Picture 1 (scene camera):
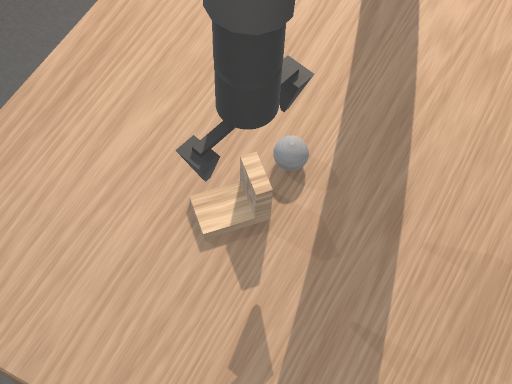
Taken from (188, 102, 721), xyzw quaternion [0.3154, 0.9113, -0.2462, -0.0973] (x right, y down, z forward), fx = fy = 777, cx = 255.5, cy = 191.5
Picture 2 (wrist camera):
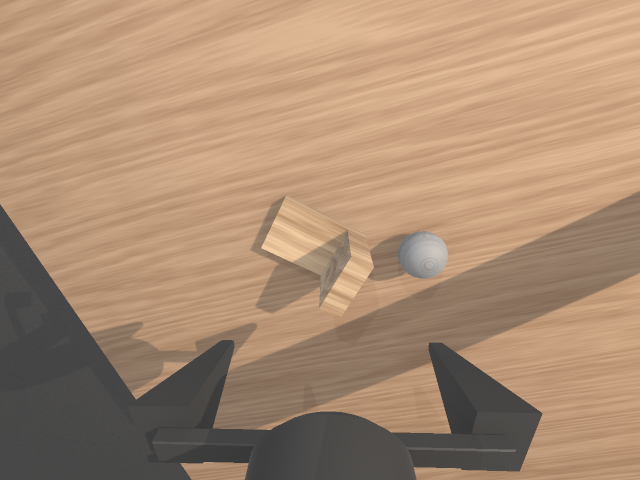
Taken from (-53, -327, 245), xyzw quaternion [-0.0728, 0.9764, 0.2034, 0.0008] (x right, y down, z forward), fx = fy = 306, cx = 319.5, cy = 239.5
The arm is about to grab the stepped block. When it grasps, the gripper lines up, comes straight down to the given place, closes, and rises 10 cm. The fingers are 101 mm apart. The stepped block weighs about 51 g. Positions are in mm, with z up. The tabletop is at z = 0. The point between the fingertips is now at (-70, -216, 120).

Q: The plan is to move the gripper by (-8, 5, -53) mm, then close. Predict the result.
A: The fingers miss it, and close on air.
